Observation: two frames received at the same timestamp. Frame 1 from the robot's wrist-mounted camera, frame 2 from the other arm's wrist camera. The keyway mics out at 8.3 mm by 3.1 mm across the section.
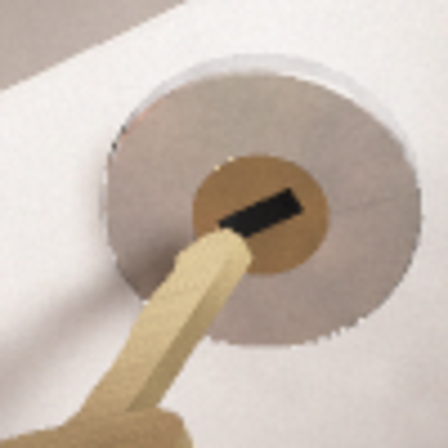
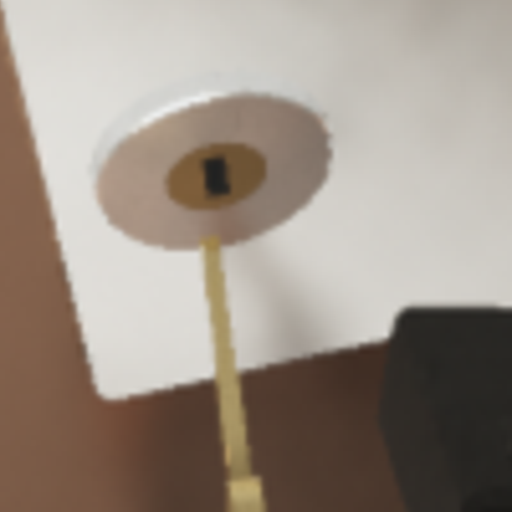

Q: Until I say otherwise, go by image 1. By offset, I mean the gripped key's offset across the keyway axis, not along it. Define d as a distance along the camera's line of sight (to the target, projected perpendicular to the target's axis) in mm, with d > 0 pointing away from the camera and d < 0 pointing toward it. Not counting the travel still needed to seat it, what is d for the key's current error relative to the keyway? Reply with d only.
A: -1

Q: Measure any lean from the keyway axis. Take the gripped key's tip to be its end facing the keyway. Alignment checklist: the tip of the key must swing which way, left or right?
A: left

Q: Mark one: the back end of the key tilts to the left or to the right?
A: left

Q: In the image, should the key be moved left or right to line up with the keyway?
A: Right

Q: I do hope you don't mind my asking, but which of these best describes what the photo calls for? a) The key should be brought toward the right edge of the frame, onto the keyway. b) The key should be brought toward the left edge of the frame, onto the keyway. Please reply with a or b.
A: a

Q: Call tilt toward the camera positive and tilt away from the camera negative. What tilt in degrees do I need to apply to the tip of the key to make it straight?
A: -3°
